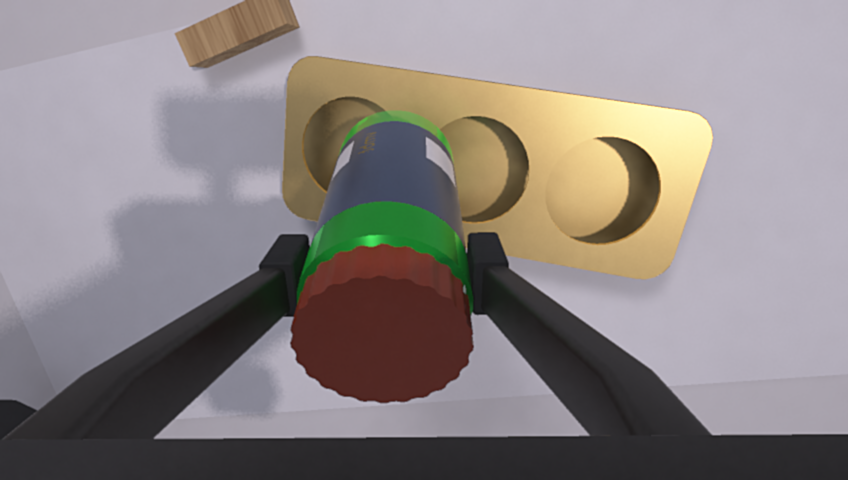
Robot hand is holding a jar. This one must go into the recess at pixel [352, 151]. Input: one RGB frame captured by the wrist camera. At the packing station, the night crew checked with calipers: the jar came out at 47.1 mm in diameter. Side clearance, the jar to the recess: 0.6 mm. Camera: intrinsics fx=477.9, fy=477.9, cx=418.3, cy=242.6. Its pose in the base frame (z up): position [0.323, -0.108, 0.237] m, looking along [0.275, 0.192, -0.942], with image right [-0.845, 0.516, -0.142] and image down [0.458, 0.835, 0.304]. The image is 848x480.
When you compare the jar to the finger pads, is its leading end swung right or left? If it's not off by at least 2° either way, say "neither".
neither
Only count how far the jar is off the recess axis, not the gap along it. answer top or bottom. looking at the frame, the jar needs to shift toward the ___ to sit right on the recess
top
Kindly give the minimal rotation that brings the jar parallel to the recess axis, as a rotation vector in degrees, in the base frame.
[19, -2, 0]
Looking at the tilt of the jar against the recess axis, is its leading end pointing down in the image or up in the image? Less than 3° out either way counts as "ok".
Up
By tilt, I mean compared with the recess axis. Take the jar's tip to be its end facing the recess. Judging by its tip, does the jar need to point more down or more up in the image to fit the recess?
down
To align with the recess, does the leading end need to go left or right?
Left
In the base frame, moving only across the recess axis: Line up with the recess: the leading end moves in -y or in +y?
-y
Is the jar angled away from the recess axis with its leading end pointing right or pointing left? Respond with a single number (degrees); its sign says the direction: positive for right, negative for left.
-8
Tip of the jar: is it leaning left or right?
Left.
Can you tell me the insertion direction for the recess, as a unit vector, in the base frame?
[0.00, 0.00, -1.00]
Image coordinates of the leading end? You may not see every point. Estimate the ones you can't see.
(396, 163)
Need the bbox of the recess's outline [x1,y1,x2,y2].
[302, 96, 404, 202]
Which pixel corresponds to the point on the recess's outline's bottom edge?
(354, 202)
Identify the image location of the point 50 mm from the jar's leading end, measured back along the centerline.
(391, 230)
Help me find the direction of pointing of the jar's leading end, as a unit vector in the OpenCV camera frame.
[0.00, -0.58, 0.82]
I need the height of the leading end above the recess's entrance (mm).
18.4 mm
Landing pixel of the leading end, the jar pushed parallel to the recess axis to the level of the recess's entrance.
(404, 157)
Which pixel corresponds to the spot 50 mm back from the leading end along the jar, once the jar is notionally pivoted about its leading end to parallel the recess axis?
(367, 186)
